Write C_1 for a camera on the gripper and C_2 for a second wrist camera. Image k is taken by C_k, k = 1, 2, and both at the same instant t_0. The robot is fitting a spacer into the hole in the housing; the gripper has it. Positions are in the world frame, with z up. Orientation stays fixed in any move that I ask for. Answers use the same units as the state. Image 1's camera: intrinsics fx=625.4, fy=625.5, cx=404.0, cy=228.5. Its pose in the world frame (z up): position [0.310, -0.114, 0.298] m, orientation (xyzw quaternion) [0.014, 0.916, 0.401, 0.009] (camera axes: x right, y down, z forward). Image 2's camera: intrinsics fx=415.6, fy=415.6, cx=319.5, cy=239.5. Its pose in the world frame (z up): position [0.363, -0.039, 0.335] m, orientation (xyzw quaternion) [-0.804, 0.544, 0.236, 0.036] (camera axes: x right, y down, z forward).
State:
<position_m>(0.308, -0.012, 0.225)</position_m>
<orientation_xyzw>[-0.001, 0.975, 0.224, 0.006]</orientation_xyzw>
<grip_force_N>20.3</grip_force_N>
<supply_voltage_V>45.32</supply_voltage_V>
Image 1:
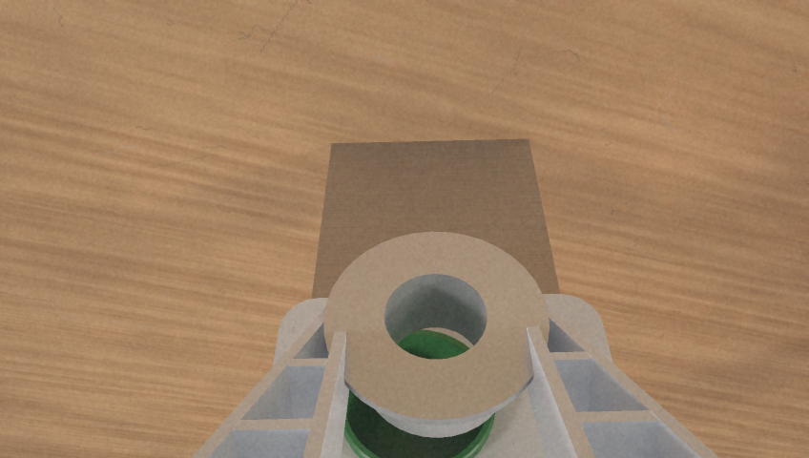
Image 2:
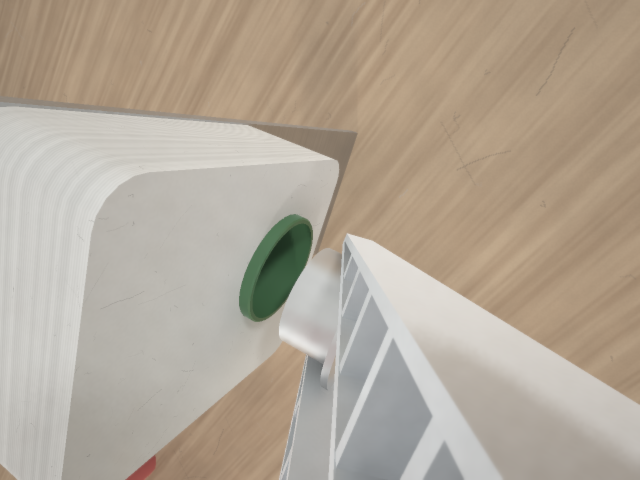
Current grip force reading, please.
20.3 N
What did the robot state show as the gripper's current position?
(0.308, -0.012, 0.225)
